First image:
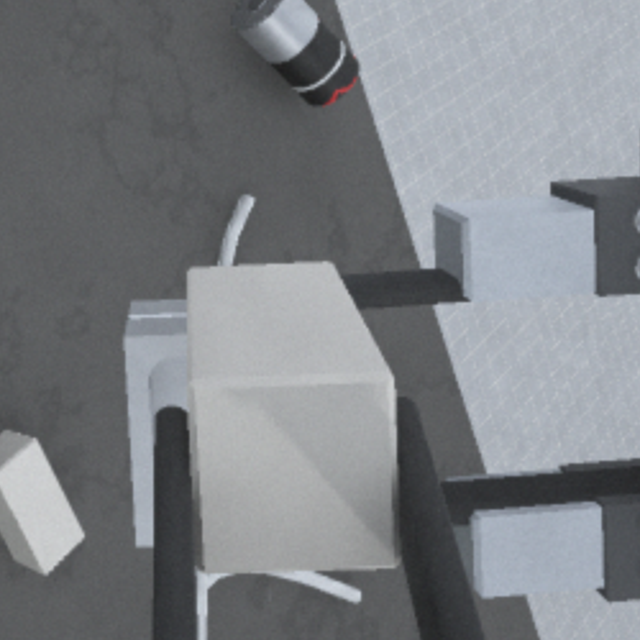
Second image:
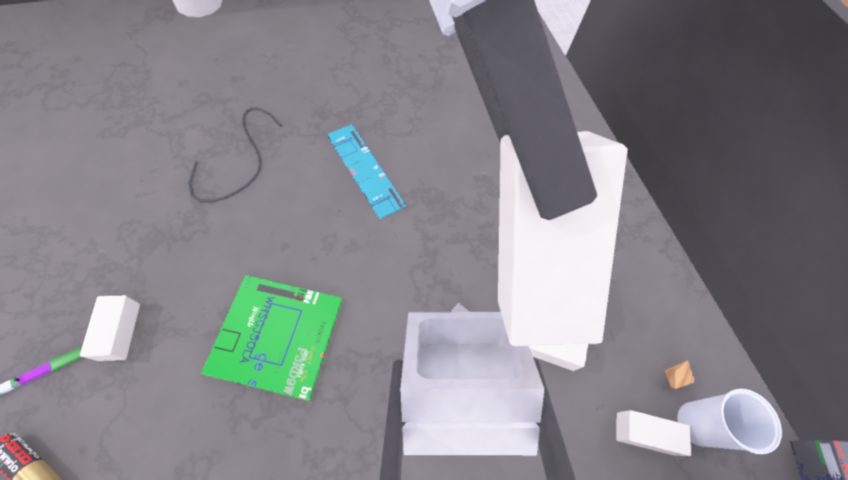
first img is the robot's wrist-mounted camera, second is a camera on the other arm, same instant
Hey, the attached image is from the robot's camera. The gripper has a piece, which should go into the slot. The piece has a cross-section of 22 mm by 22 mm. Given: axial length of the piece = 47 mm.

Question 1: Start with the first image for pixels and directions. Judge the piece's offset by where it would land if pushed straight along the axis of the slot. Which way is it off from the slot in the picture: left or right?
Right

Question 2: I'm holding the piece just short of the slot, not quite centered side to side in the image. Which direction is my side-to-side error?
Rightward.

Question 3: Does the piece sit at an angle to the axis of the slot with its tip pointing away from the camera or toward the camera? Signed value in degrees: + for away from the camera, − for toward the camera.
-2

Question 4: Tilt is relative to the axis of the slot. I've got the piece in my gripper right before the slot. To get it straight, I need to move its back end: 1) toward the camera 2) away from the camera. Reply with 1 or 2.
1

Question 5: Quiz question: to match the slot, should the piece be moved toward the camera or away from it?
Away from it

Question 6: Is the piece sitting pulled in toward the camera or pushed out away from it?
Pulled in toward the camera, 19.5 mm.
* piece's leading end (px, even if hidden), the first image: (262, 334)
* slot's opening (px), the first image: (238, 438)
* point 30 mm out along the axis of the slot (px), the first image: (248, 525)
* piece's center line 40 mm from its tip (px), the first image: (288, 448)
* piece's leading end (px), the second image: (545, 321)
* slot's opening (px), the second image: (466, 345)
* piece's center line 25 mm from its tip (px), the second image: (551, 233)
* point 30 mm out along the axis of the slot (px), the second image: (469, 248)
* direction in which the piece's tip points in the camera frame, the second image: [0.05, 0.93, 0.37]
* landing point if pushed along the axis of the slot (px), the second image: (541, 354)
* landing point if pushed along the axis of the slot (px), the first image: (258, 315)
